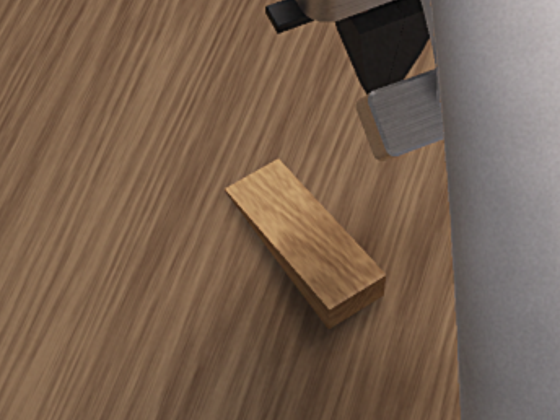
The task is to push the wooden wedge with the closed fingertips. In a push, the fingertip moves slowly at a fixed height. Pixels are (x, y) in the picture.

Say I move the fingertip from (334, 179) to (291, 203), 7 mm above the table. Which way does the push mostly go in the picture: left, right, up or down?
left

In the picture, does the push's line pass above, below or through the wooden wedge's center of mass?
Above it

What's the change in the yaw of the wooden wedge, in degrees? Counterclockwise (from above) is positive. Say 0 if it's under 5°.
17
